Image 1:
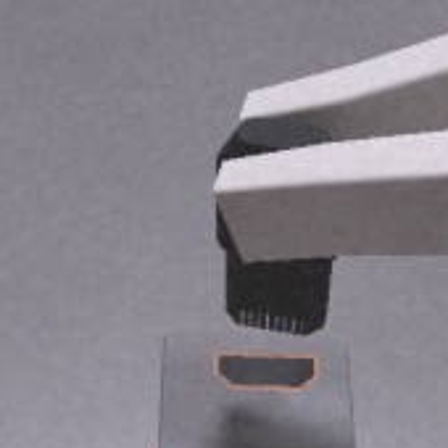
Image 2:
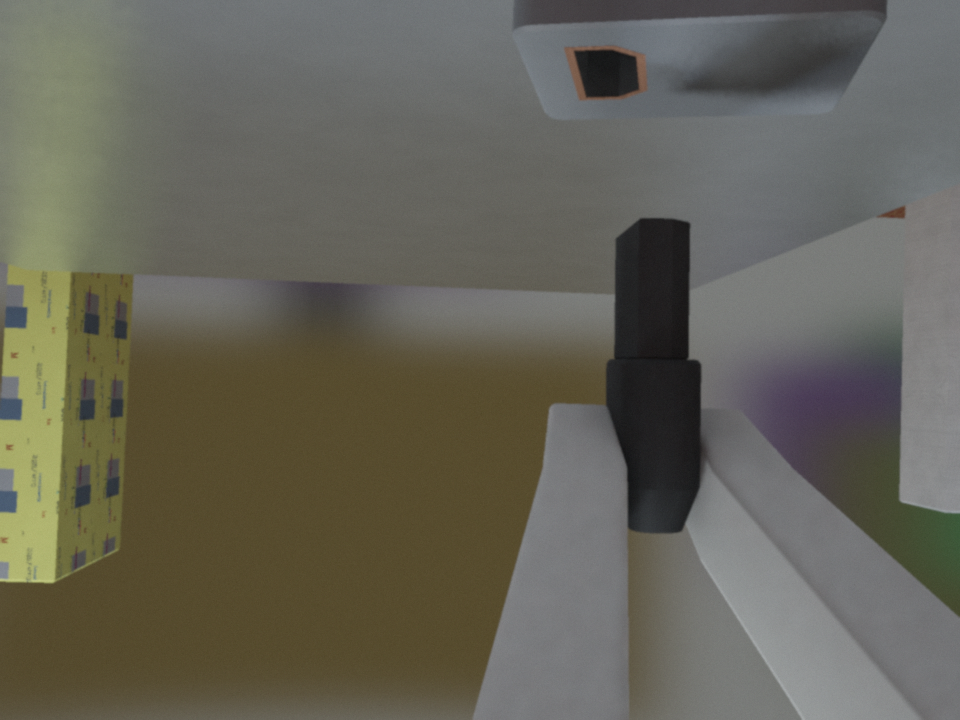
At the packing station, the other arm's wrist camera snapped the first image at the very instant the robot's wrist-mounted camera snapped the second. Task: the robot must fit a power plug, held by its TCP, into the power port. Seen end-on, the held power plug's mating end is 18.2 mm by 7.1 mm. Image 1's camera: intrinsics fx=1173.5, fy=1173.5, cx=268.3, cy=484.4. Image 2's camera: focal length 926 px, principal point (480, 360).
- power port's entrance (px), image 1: (266, 371)
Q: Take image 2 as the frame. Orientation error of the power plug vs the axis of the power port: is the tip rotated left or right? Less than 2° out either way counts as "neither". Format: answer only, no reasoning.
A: neither
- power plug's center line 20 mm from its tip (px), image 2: (650, 375)
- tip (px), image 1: (275, 317)
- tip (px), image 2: (652, 228)
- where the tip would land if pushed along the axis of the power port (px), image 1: (267, 396)
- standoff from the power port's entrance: 21.4 mm
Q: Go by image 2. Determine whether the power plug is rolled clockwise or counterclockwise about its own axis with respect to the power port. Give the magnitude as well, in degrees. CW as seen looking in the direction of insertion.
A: 12° clockwise
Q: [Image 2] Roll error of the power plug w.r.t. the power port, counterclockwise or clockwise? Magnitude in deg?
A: 12° clockwise
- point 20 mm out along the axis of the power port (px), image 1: (273, 298)
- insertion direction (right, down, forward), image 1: [-0.06, 0.61, 0.79]
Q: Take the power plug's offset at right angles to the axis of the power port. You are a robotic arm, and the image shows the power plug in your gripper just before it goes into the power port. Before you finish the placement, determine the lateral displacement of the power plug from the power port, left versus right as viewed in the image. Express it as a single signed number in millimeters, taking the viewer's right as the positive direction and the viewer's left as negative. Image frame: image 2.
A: +6.6 mm
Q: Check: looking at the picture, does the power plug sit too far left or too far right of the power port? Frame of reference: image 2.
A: Too far right
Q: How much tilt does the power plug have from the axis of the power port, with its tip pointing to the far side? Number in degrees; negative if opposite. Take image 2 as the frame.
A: -2
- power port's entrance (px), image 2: (608, 74)
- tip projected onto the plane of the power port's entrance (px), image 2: (657, 72)
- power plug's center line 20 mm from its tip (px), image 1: (279, 233)
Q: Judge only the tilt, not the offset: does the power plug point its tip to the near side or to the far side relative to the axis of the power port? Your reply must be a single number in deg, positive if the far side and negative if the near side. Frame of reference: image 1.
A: 1
